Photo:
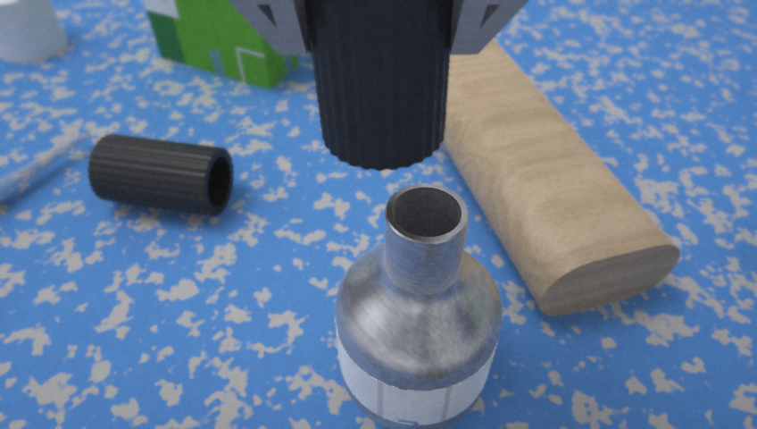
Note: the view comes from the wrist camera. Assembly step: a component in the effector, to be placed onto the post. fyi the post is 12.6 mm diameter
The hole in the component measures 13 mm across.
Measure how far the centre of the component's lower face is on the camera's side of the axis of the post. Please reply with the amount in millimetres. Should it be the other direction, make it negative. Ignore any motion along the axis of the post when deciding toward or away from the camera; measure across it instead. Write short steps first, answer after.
Lower end at [383, 131], post at [426, 211]
Gap along the axis ≈ 9.9 mm
Pushed straight on, it lands at [383, 181]
Its miss has a component of 27.5 px away from the camera
Scale that way ≈ 4.57 px/mm
Offset = 27.5 / 4.57 = 6.0 mm
Final answer: -6.0
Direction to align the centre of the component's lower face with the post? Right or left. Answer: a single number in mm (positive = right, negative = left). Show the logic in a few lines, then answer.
Lower end at [383, 131], post at [426, 211]
Gap along the axis ≈ 9.9 mm
Pushed straight on, it lands at [383, 181]
Its miss has a component of 45.2 px left
Scale that way ≈ 6.55 px/mm
Offset = 45.2 / 6.55 = 6.9 mm
Final answer: 6.9
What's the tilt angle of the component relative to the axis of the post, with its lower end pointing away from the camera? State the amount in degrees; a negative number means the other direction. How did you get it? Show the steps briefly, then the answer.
If it were straight, the component would be seen about 52° from end-on
It's seen about 54° from end-on
Its back end leans 54 - 52 = 2° away from the camera, so its lower end points towards the camera
Final answer: -2
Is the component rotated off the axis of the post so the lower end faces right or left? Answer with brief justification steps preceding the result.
Lower end at [383, 131]
10 mm back along its center line: [381, 68]
If it were straight, that would be at [383, 69]
The difference has a component of 2.6 px left
At about 7.64 px/mm, that's 2.6 / 7.64 = 0.3 mm
Its back end leans asin(0.3 / 10) = 2° that way, so its lower end points right
Final answer: right
